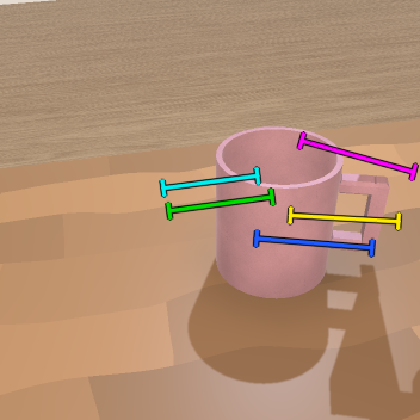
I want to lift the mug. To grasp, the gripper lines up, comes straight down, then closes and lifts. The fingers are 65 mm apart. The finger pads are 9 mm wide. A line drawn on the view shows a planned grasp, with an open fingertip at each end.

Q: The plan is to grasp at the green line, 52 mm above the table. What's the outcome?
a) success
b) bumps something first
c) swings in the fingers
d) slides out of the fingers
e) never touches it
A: a
